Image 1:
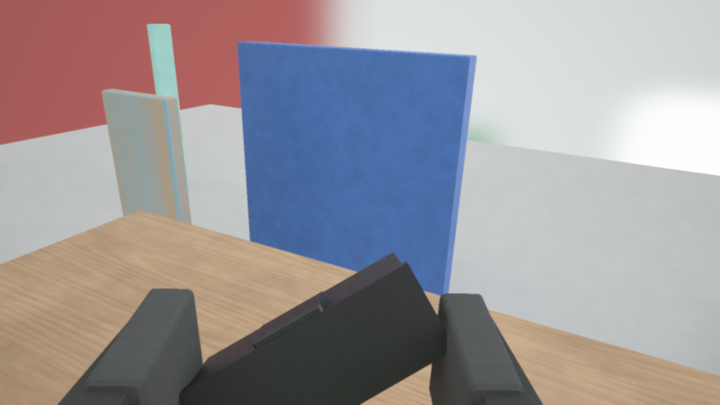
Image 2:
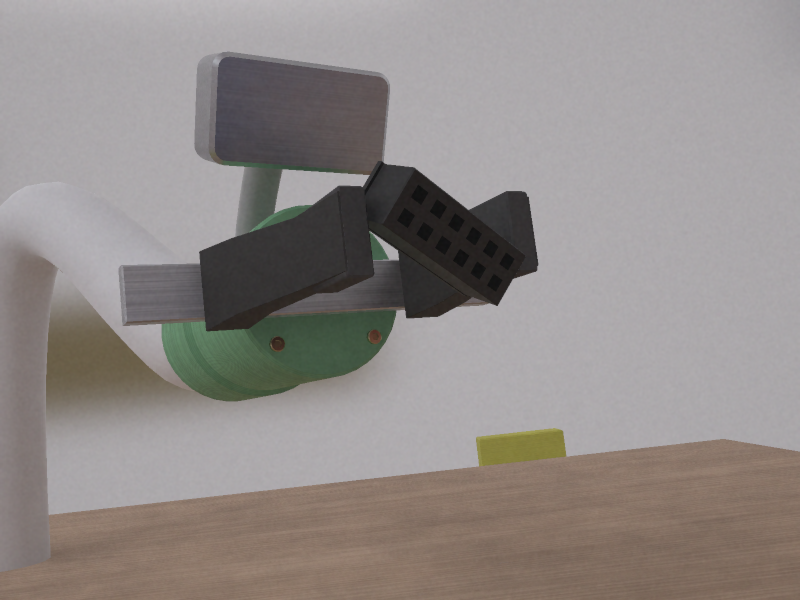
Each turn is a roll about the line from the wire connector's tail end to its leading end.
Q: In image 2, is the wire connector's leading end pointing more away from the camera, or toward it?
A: toward

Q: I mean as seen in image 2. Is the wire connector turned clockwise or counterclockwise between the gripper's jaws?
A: clockwise
